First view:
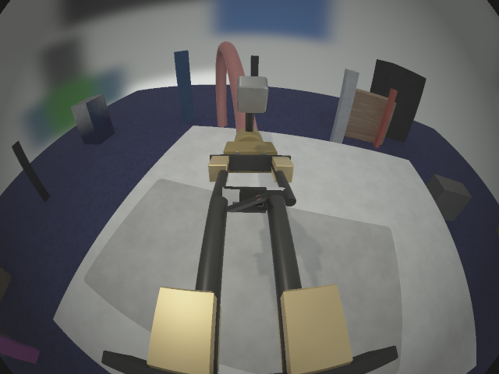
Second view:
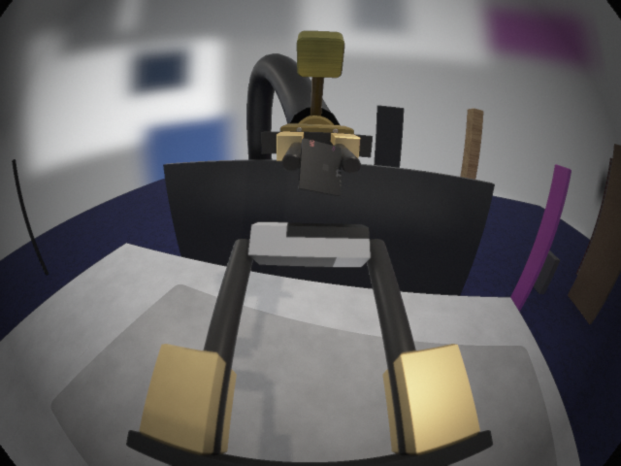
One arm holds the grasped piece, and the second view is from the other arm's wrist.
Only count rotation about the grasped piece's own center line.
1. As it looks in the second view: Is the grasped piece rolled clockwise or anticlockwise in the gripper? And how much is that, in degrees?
18.9 deg clockwise
